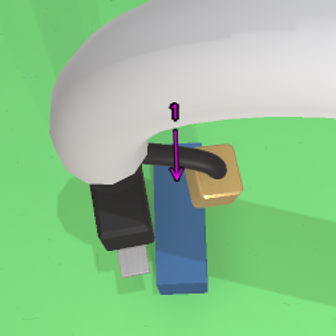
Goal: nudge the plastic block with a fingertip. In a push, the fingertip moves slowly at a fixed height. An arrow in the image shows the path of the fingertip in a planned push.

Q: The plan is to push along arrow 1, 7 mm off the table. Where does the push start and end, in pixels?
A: From (175, 130) to (176, 179)

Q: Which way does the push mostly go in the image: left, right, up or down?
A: down

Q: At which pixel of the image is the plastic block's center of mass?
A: (180, 219)

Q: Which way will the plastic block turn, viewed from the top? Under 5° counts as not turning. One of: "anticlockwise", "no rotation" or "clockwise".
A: no rotation
